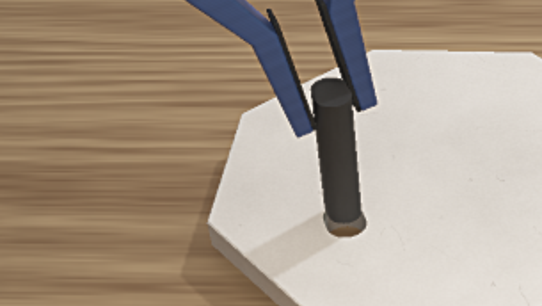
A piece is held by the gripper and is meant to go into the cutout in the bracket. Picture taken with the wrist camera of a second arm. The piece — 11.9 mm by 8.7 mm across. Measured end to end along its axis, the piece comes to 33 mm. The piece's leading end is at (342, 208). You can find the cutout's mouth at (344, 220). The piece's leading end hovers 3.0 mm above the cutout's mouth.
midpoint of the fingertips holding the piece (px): (333, 113)
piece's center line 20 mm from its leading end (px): (335, 140)
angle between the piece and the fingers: 15°
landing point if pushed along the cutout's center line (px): (343, 218)
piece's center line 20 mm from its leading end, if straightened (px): (335, 140)
